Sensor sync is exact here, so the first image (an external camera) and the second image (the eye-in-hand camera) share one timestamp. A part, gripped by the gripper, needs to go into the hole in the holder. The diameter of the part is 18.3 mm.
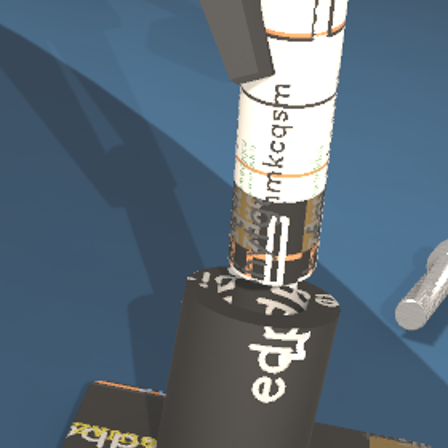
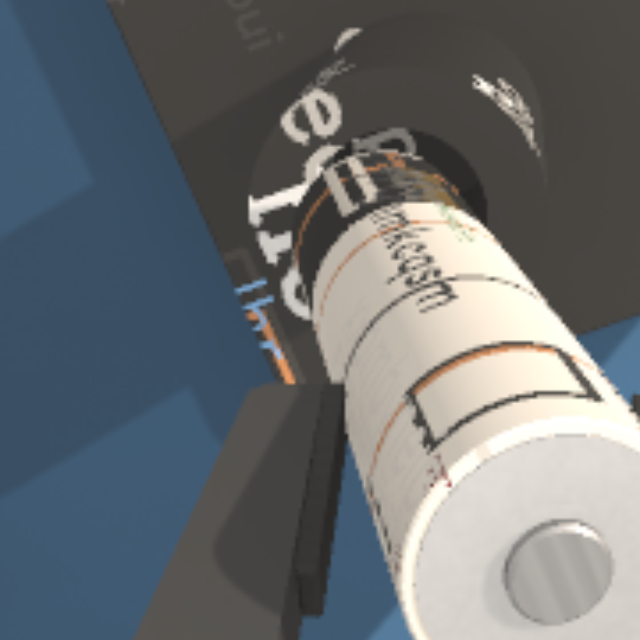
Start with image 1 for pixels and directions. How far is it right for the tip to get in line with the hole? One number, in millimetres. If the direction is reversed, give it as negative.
-0.5
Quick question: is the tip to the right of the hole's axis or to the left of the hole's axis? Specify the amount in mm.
0.5 mm right
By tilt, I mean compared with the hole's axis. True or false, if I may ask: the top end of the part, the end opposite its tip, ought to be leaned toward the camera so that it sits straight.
False
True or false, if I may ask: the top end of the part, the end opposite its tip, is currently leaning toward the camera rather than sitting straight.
True
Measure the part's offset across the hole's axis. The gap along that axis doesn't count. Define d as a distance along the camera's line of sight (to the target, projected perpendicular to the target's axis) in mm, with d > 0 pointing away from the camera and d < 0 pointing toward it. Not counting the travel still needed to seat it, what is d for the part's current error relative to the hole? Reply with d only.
1.3
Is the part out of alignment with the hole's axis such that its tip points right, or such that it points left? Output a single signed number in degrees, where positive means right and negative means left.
5
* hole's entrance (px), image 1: x=262, y=296
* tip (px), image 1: x=272, y=262
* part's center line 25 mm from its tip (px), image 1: x=282, y=155
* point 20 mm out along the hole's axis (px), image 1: x=281, y=205
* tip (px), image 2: x=379, y=234
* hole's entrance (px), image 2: x=398, y=215
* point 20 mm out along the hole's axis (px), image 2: x=380, y=275
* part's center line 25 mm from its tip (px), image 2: x=424, y=320
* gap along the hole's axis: 7.3 mm
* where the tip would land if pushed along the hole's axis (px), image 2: x=385, y=214
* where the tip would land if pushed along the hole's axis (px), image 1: x=265, y=294
